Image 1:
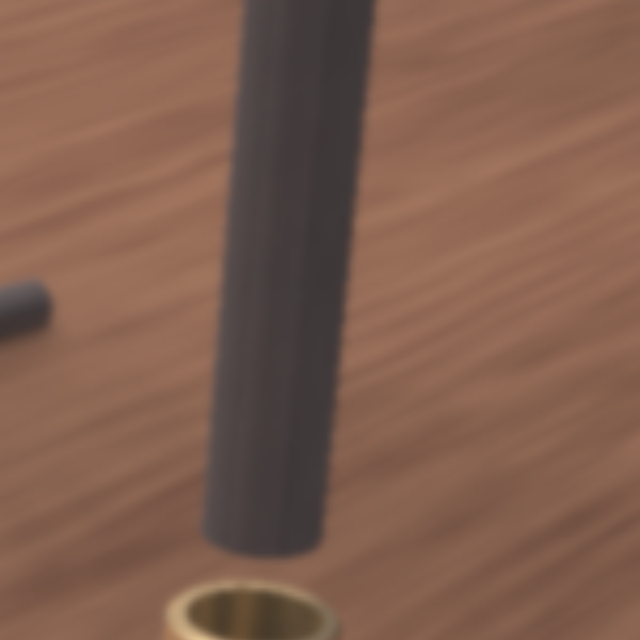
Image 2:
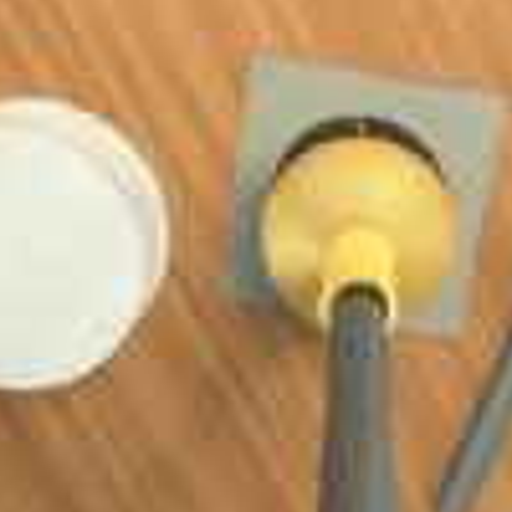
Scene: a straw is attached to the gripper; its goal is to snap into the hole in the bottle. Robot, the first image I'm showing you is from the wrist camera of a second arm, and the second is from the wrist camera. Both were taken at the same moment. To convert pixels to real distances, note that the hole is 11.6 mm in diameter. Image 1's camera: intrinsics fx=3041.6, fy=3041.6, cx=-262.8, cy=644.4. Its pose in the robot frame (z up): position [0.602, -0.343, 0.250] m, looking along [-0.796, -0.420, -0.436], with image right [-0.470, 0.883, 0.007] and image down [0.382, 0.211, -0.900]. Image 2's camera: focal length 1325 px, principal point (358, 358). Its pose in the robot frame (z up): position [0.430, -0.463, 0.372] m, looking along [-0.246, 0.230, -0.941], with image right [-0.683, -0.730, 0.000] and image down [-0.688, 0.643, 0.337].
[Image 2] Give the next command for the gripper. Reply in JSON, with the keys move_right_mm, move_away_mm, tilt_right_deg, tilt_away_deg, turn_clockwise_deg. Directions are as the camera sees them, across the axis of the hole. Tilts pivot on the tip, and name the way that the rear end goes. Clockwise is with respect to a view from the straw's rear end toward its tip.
{"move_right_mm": 0.0, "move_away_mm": 0.0, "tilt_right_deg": 0, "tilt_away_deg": 0, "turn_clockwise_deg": 0}
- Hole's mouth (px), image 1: (254, 616)
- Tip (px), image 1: (261, 534)
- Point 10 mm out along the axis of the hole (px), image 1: (264, 507)
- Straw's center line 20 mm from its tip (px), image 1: (282, 306)
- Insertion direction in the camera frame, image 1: [-0.01, 0.90, 0.44]
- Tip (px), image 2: (358, 323)
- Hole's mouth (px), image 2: (358, 310)
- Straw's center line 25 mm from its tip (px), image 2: (358, 372)
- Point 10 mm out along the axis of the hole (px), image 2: (358, 327)
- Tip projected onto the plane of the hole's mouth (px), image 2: (358, 310)
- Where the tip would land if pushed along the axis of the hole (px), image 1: (254, 616)
